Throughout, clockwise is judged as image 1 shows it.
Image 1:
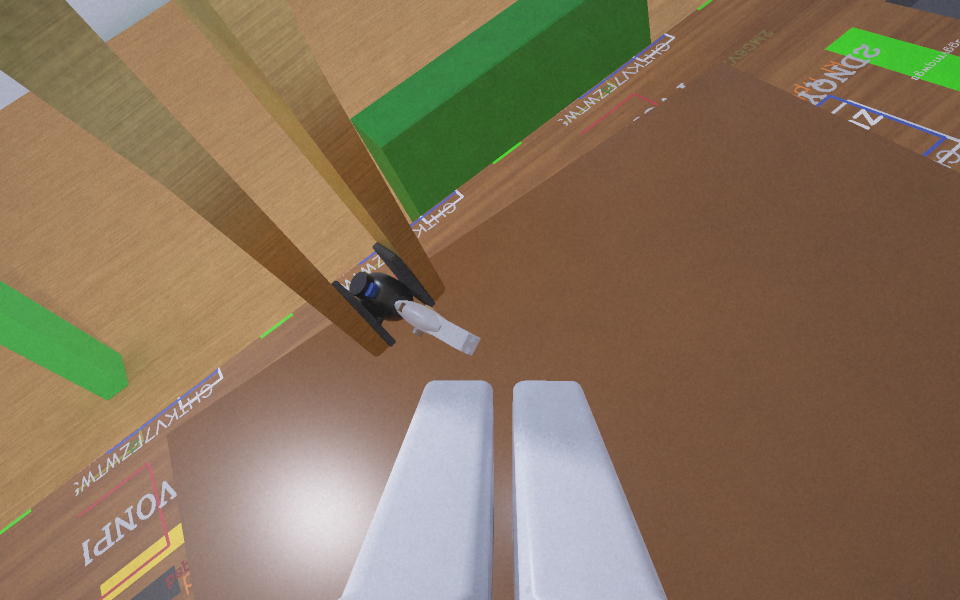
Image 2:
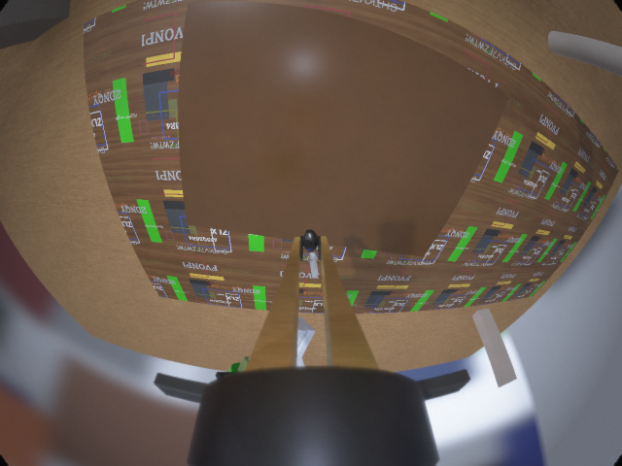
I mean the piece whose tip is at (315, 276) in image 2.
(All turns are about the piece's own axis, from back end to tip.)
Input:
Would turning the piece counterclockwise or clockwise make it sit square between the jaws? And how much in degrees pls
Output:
clockwise, 18°
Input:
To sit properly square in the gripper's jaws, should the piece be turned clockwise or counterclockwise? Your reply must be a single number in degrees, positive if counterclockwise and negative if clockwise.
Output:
-18
